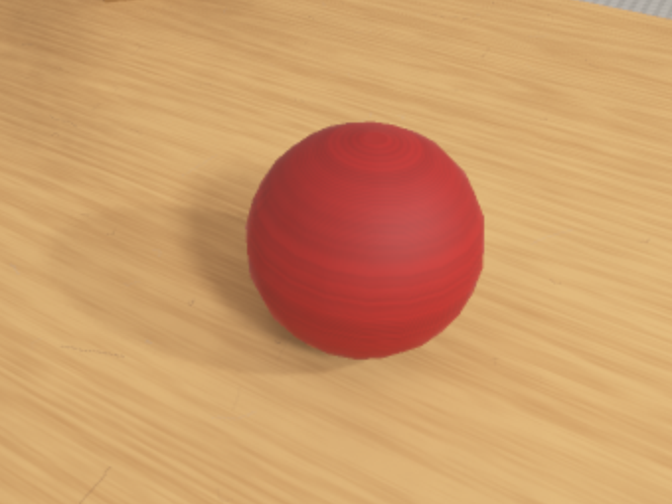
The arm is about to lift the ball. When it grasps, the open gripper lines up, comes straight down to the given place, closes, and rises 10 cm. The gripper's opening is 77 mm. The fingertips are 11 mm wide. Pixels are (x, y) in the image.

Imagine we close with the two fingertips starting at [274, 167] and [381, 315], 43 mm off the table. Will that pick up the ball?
Yes.
